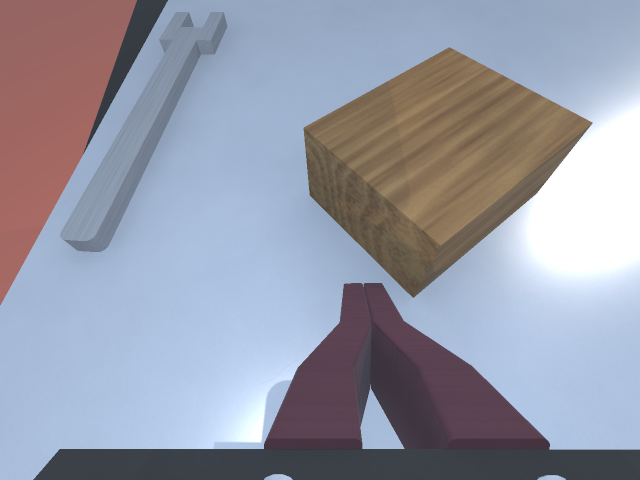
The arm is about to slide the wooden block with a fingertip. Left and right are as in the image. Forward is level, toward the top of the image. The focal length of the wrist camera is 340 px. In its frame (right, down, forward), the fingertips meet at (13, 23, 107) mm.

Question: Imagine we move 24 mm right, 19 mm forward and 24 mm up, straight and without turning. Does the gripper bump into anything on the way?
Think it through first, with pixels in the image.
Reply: Path of the gripper's tip: (362, 313) to (448, 219)
Height above the table: 15 mm to 39 mm
After 19 mm, a finger hits the wooden block at (424, 237).
Answer: Yes.

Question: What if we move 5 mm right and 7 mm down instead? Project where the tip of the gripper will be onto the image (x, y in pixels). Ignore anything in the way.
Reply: (376, 320)

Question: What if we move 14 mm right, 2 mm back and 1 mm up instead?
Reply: (409, 318)

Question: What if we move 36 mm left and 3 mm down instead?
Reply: (252, 317)

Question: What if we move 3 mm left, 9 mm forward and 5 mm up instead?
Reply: (352, 279)

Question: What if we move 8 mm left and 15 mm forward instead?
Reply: (335, 271)

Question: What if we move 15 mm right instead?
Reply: (409, 312)
